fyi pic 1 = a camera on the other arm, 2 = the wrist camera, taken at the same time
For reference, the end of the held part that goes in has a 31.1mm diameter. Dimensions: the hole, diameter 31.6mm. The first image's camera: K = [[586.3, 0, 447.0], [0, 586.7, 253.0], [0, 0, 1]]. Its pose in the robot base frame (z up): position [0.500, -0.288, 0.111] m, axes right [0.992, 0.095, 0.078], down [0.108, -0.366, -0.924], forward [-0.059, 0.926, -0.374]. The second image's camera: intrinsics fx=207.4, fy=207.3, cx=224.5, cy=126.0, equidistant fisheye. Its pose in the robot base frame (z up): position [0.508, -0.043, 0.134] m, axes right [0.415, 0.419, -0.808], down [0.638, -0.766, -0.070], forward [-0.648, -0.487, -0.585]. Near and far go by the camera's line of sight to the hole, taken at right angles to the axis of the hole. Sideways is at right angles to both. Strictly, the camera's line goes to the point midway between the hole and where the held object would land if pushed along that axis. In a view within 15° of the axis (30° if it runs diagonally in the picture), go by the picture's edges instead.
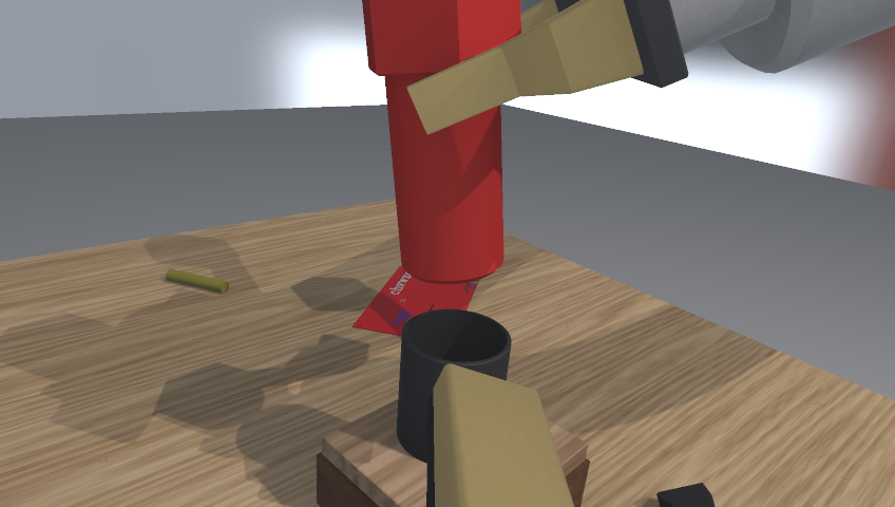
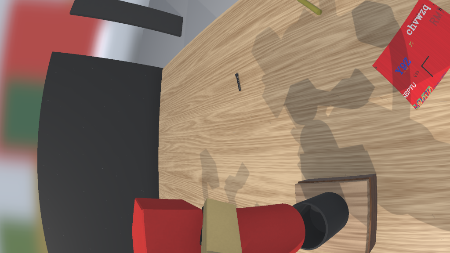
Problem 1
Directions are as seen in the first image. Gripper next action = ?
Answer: Swing the held part's rear end 8° right, pivoting on its tip. Move the held part 3.2 mm right and 4.0 mm closer to the camera. Then guide it straight in.
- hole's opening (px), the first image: (456, 334)
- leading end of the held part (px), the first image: (452, 265)
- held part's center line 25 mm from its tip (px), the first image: (448, 186)
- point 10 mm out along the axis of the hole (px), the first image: (459, 305)
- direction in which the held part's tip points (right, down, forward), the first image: [0.05, 0.93, 0.37]
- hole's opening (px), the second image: (304, 226)
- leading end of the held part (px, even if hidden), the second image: (286, 229)
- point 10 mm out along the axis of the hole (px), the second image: (296, 231)
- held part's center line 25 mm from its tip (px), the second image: (251, 236)
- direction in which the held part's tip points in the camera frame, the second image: [0.86, 0.15, 0.49]
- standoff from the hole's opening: 21.2 mm
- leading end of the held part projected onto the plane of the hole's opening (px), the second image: (305, 219)
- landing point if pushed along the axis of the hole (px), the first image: (447, 326)
